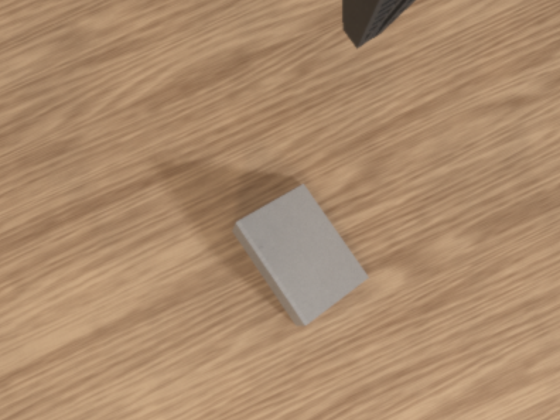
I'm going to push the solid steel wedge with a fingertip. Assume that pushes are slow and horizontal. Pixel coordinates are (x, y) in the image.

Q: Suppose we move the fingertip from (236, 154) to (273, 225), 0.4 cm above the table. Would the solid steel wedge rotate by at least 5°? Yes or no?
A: No
